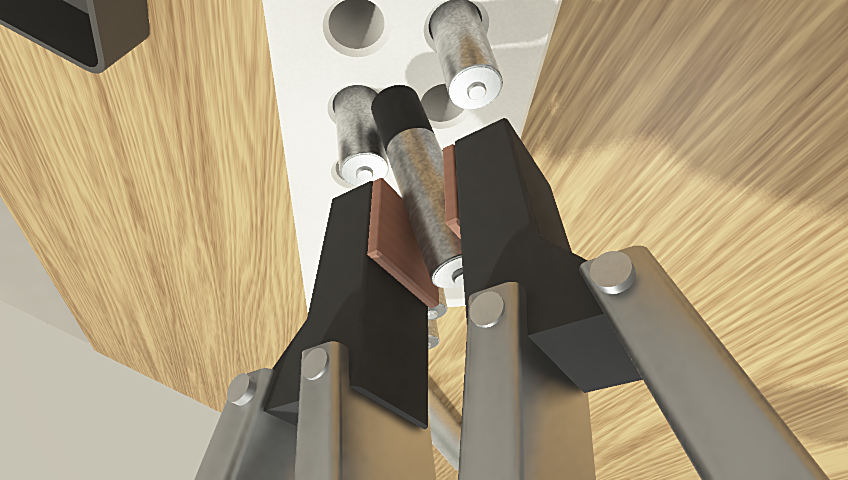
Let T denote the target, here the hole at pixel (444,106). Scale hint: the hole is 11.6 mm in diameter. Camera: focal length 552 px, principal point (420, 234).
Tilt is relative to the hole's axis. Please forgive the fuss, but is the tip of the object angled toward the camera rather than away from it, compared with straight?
Yes
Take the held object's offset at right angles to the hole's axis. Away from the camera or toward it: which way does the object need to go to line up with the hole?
away
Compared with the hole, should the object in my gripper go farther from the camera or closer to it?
It should go farther from the camera.
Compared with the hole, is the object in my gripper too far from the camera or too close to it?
It's too close to the camera.
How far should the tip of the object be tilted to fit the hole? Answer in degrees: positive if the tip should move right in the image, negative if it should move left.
+8°
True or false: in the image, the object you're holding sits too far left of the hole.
True
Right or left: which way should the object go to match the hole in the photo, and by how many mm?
Right, 11 mm
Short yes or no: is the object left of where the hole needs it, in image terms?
Yes
